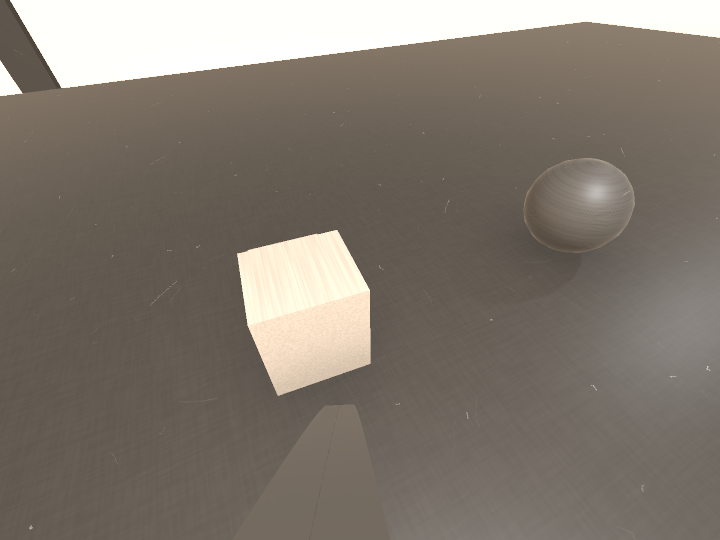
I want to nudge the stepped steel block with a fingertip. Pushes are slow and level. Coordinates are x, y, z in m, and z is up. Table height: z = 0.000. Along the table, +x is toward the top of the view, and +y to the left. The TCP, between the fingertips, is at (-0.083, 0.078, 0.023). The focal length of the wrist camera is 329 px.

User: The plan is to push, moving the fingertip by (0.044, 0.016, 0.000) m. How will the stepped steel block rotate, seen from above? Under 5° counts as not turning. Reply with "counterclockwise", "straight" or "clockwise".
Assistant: straight

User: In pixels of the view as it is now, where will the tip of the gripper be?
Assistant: (312, 328)

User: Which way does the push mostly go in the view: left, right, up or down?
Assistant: up

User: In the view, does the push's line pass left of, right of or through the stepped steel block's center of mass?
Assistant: Through it

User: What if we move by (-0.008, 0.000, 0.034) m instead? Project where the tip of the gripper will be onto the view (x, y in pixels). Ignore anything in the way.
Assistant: (332, 394)

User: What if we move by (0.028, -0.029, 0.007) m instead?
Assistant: (406, 345)
